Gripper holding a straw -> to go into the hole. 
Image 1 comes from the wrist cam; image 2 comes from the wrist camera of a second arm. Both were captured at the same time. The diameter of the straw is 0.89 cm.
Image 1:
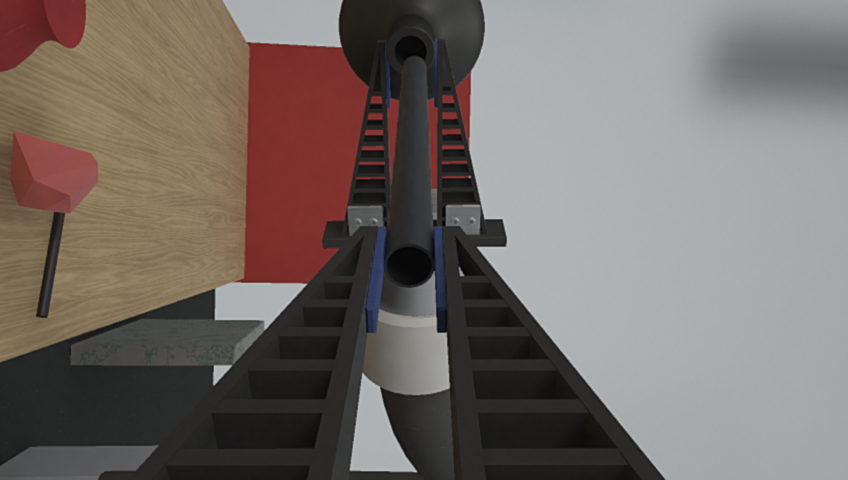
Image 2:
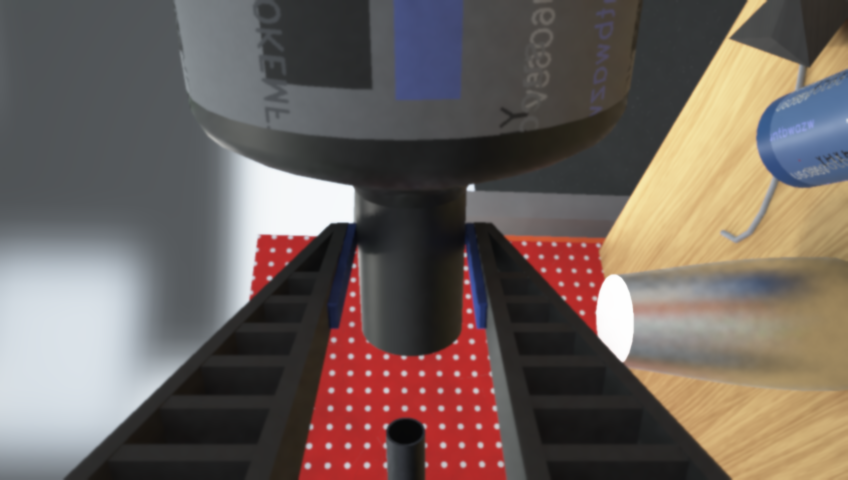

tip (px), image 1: [414, 68]
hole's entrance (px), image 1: [410, 52]
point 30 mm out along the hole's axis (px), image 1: [409, 69]
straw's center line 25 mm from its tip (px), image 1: [414, 86]
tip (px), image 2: [405, 431]
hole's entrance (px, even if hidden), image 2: [412, 326]
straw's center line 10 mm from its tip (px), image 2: [406, 463]
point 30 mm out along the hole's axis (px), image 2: [413, 436]
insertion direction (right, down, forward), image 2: [0.00, -0.88, -0.47]
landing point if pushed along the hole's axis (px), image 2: [403, 325]
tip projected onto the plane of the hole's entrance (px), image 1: [414, 51]
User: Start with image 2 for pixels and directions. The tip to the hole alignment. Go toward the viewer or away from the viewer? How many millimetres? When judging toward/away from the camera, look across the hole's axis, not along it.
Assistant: 0.2 mm toward
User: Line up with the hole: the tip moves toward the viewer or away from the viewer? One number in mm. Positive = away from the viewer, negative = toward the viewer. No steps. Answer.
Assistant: -0.2
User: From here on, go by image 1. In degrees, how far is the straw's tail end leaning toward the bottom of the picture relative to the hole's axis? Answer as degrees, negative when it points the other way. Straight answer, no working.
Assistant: 0
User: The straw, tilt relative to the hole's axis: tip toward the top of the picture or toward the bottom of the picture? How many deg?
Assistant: 0 degrees
